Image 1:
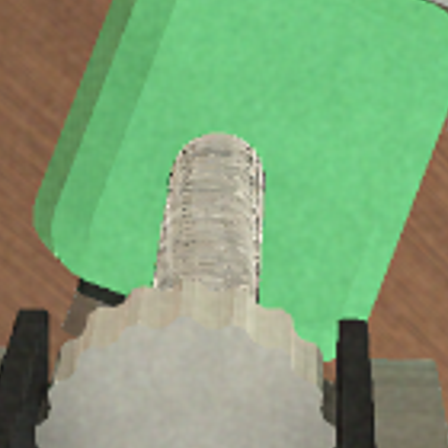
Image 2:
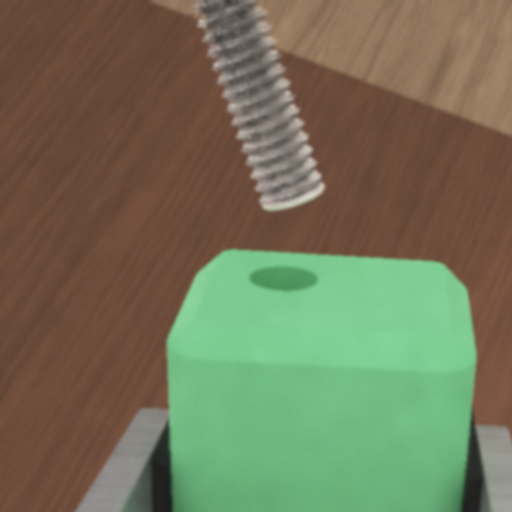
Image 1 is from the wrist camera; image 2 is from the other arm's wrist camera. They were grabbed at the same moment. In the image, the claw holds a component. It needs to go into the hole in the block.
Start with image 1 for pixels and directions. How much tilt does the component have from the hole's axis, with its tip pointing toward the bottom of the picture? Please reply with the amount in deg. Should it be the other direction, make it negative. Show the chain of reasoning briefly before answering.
Tip at (218, 175)
30 mm back along its center line: (196, 367)
If it were straight, that would be at (290, 187)
The difference has a component of 181.1 px toward the bottom of the picture
At about 19.58 px/mm, that's 181.1 / 19.58 = 9.2 mm
Its back end leans asin(9.2 / 30) = 18° that way, so its tip points toward the top of the picture
So: -18

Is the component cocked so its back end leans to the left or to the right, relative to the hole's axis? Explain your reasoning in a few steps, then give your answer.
Tip at (218, 175)
30 mm back along its center line: (196, 367)
If it were straight, that would be at (290, 187)
The difference has a component of 89.6 px to the left
At about 19.53 px/mm, that's 89.6 / 19.53 = 4.6 mm
Its back end leans asin(4.6 / 30) = 9° that way, so its tip points to the right
So: left

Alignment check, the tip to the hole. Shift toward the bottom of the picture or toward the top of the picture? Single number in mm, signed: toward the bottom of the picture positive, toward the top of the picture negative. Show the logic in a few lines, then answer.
Tip at (218, 175), hole at (215, 188)
Gap along the axis ≈ 7.2 mm
Pushed straight in, it lands at (205, 172)
Its miss has a component of 15.3 px toward the top of the picture
Scale that way ≈ 15.13 px/mm
Offset = 15.3 / 15.13 = 1.0 mm
So: 1.0
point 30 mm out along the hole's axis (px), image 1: (281, 202)
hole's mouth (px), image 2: (284, 278)
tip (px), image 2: (294, 198)
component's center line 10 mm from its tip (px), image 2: (255, 88)
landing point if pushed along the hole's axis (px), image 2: (292, 275)

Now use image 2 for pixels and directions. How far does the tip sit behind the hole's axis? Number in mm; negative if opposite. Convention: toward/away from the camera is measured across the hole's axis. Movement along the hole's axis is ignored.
0.9
